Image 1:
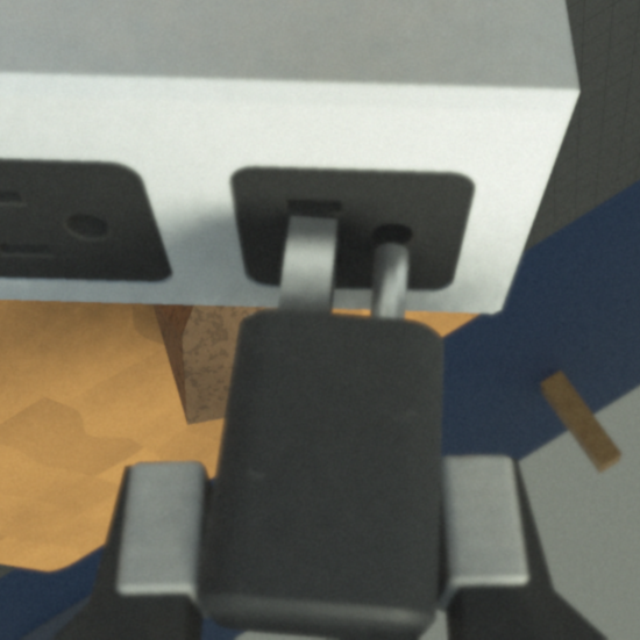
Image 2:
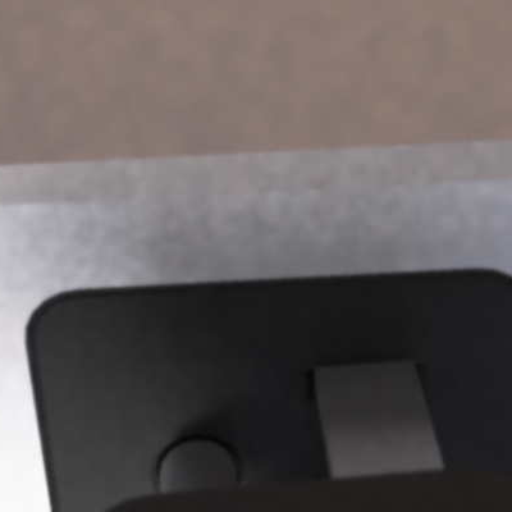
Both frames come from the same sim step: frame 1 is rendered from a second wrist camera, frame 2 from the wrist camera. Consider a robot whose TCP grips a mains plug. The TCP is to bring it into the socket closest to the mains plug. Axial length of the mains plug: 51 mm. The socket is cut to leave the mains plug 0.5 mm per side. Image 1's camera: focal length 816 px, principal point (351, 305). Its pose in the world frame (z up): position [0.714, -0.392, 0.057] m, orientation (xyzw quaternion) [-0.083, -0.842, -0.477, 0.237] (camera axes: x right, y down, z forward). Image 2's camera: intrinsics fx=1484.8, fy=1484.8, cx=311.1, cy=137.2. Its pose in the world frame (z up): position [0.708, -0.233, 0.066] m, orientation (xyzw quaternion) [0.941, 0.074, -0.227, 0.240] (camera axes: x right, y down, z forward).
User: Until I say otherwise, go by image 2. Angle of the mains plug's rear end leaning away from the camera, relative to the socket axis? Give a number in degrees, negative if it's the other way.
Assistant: -2

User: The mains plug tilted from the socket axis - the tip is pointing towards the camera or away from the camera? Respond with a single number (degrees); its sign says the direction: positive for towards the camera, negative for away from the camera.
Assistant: -2

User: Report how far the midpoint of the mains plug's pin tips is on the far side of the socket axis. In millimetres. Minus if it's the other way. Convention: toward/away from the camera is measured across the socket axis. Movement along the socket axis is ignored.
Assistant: -1.5

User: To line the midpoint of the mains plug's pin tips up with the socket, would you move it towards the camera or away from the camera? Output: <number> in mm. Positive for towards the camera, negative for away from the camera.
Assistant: -1.5

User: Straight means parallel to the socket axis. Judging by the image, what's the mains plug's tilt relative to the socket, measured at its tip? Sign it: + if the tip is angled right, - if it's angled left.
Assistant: -3°

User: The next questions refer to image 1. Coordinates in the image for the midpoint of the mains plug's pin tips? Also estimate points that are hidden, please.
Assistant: (350, 246)

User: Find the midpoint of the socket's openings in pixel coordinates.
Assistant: (350, 235)

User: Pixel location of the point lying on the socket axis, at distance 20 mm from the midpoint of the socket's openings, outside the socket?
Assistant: (347, 362)

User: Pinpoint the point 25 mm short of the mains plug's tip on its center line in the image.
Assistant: (335, 410)

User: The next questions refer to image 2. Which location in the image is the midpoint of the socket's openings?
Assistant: (288, 468)

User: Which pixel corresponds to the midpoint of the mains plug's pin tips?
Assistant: (287, 458)

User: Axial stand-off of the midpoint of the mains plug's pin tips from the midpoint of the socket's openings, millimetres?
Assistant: 0.8 mm

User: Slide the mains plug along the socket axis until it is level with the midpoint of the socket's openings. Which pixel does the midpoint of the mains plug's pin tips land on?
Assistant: (287, 450)

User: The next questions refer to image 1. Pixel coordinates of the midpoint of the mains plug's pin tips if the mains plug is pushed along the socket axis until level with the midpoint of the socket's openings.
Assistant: (350, 241)

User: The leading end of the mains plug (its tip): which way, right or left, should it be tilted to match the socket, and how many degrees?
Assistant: Left, 3°

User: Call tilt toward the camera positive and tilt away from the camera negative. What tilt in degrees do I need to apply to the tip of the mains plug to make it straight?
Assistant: -2°

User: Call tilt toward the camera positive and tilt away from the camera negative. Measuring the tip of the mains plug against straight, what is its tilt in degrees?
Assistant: +2°
